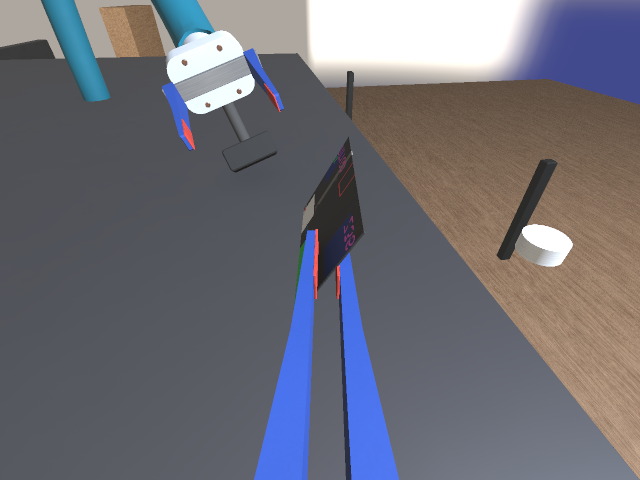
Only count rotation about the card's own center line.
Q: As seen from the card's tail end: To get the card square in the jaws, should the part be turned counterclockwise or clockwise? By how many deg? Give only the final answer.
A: Counterclockwise, 30°
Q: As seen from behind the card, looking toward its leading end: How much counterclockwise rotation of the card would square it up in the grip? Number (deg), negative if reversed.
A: +30
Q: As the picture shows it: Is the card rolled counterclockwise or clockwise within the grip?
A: Clockwise
